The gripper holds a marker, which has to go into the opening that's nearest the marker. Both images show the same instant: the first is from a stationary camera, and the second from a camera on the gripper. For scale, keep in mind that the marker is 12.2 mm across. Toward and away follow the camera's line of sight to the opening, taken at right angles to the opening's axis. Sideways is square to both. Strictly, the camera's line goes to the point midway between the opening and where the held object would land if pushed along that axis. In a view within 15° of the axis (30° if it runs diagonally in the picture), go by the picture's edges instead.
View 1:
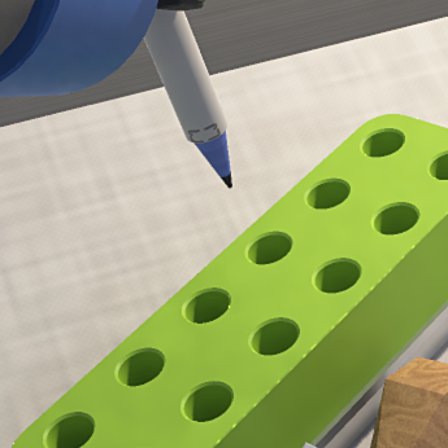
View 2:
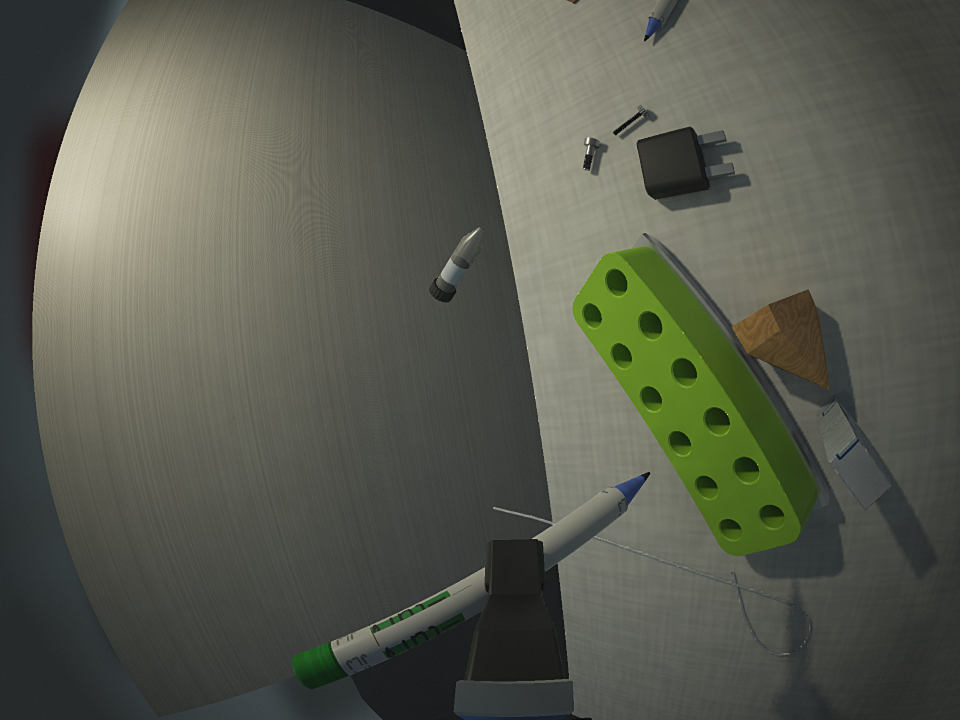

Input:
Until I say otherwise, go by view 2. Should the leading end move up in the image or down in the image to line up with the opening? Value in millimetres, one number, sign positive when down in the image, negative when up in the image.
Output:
3

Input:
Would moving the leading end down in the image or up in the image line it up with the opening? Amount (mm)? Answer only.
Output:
down, 3 mm

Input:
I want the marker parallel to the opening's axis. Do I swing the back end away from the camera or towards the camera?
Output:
towards
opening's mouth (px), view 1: [273, 336]
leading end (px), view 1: [230, 187]
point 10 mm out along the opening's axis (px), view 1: [265, 313]
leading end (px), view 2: [649, 472]
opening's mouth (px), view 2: [716, 422]
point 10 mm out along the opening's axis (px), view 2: [707, 430]
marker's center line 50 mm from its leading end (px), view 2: [557, 542]
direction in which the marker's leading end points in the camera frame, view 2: [0.84, -0.33, 0.42]
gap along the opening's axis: 58 mm
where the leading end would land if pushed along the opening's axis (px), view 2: [714, 415]
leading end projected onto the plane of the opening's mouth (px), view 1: [283, 330]

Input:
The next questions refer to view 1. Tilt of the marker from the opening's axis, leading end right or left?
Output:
right

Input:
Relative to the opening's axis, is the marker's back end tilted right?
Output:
no
